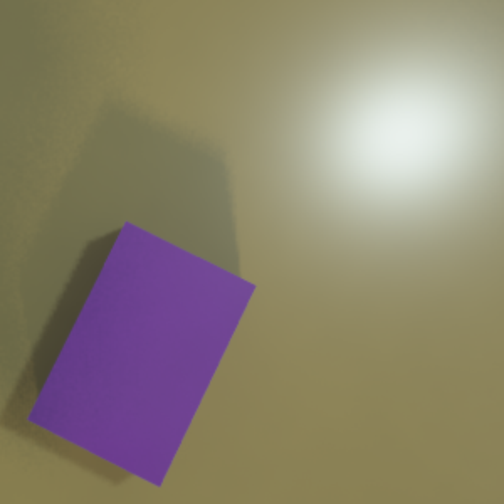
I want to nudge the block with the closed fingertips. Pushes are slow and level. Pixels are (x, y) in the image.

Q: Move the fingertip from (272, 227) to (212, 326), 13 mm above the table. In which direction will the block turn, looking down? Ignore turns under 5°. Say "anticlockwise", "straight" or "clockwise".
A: clockwise
